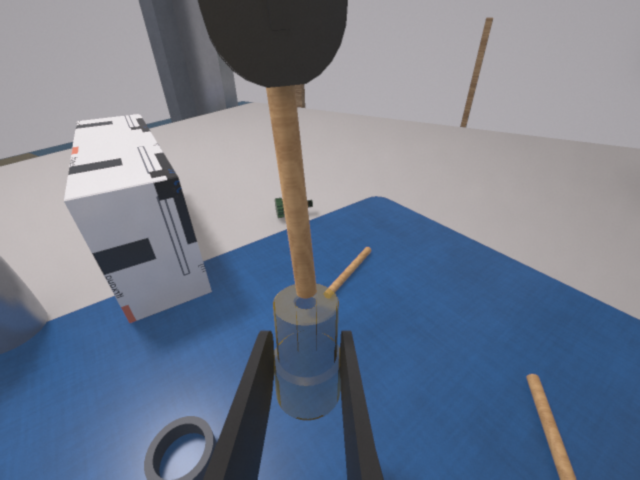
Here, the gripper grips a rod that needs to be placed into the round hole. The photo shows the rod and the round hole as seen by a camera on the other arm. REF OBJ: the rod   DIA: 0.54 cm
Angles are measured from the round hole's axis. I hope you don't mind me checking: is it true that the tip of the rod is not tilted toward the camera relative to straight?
Yes

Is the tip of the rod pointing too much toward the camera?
No

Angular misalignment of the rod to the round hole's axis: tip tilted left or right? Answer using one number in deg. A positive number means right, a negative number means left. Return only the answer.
5

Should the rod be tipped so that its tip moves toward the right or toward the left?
Its tip should move toward the left.

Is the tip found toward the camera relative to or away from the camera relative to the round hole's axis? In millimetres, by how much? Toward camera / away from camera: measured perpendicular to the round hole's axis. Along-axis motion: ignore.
toward, 3.3 mm
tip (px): (306, 291)
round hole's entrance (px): (306, 301)
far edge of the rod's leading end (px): (306, 285)
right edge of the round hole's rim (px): (316, 300)
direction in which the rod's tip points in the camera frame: [0.08, 0.87, 0.49]

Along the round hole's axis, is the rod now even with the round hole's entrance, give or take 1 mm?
no
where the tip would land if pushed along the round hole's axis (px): (307, 308)
